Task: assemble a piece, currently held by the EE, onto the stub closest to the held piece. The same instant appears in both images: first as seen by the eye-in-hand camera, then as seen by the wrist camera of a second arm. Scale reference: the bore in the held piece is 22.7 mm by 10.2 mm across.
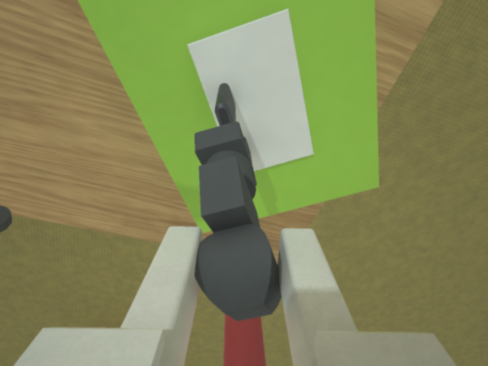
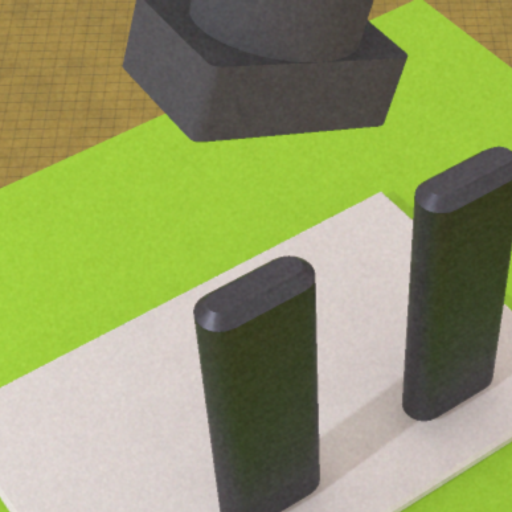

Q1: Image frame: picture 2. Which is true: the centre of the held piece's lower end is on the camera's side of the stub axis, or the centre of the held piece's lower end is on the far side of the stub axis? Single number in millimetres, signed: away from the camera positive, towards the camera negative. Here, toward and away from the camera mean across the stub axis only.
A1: 1
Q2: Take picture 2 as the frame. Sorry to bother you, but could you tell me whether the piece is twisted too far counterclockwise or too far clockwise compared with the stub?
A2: Clockwise
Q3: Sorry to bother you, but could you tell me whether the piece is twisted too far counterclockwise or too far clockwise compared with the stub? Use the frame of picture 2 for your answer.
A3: Clockwise
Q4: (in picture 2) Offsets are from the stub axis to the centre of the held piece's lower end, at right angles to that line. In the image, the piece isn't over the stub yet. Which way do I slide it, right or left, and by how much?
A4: Left, 2 mm
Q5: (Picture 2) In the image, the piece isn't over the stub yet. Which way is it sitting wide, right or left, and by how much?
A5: Right, 2 mm
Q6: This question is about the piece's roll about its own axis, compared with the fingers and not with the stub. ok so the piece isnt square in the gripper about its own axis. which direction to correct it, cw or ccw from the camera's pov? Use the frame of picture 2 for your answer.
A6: cw
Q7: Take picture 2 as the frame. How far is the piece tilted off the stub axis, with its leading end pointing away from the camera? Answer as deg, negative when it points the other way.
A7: -11.1
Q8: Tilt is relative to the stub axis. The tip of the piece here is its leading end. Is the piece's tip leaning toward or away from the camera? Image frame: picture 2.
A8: It's leaning toward the camera.
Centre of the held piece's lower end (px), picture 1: (226, 152)
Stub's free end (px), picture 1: (225, 122)
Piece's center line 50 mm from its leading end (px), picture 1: (241, 259)
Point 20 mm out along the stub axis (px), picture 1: (225, 135)
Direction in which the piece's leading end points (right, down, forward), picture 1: [-0.14, -0.78, 0.61]
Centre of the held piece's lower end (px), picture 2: (256, 96)
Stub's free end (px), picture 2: (254, 283)
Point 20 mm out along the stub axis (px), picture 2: (246, 186)
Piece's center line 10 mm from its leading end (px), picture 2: (275, 28)
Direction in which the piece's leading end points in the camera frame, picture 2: [-0.28, 0.74, 0.61]
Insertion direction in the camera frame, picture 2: [0.01, 0.62, 0.79]
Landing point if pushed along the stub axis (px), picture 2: (267, 276)
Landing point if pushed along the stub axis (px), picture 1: (227, 126)
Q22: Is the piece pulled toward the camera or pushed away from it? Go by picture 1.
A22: pushed
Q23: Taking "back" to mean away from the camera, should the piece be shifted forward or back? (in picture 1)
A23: forward
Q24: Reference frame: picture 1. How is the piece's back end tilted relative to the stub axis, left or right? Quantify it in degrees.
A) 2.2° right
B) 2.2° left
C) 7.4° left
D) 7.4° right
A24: D
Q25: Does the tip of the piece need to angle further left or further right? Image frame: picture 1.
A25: Further right
